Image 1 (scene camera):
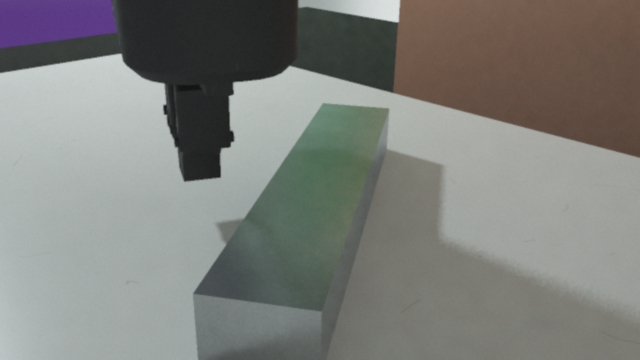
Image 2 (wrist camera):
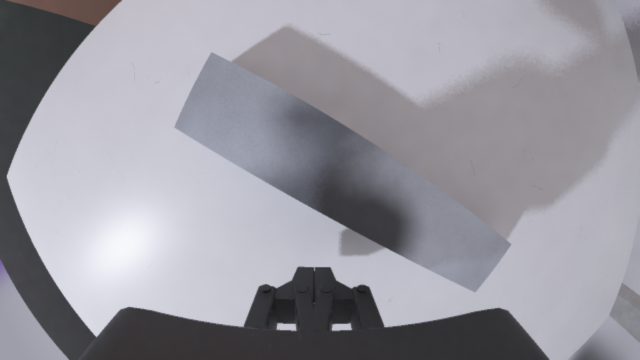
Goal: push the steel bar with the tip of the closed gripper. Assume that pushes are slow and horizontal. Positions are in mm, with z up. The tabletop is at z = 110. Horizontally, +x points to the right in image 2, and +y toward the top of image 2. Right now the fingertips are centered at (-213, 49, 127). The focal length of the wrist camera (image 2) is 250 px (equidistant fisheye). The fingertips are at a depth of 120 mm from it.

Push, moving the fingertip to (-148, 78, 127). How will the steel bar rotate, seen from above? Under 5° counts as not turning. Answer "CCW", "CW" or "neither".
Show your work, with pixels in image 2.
The push goes from (314, 279) to (443, 223).
In image 2, it goes mostly right.
The center of mass is at (371, 189). Projected to the push's height, it's at (374, 193).
The push's line passes below the center of mass.
Pushing right, below the center of mass, turns it counterclockwise.
Answer: CCW
